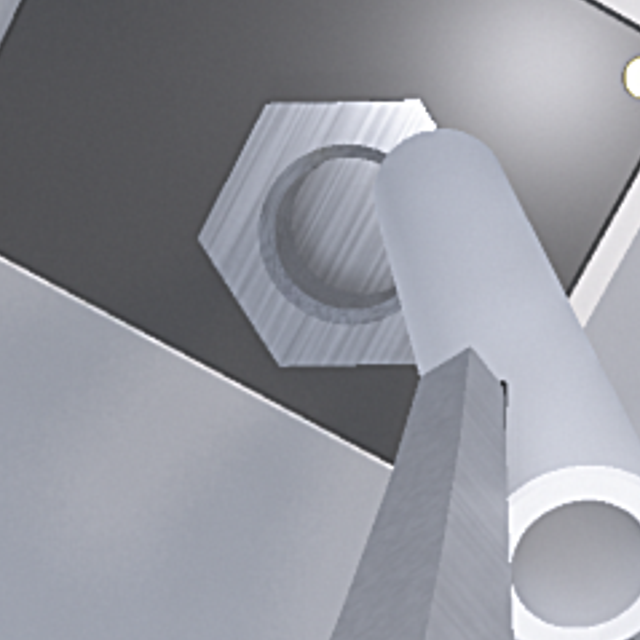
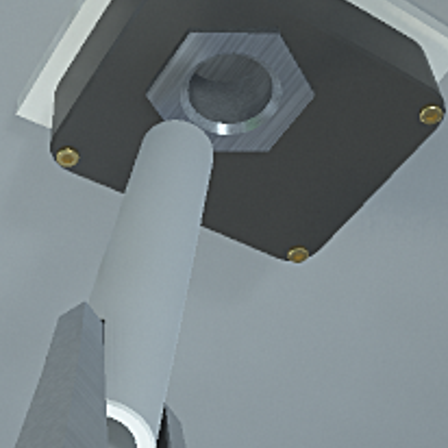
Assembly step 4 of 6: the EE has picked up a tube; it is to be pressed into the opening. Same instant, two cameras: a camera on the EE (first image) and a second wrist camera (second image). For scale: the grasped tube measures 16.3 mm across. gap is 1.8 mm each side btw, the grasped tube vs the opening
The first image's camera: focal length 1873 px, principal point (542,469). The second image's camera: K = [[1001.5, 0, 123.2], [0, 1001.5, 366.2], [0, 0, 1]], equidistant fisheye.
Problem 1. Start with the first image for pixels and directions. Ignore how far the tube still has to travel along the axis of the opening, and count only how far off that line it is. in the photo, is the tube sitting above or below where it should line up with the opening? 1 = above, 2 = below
1
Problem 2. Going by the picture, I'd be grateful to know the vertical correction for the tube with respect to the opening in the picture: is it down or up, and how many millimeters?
Down, 6 mm
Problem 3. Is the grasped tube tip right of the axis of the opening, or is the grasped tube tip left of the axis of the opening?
Right
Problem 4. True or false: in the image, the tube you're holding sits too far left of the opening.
False
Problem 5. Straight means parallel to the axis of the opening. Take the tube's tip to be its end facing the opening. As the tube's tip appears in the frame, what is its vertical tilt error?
Tip tilted up
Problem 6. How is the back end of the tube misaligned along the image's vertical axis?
Tilted down
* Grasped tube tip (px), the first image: (440,194)
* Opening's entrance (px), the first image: (348,235)
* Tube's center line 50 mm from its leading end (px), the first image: (497,343)
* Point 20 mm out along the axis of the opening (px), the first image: (331,250)
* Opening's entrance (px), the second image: (230,94)
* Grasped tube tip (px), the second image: (177,153)
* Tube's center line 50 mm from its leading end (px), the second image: (145,271)
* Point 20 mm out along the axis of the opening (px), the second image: (238,148)
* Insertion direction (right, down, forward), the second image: [0.00, -0.78, 0.62]
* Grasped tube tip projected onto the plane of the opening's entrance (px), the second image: (174,115)
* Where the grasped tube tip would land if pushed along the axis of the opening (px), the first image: (446,186)
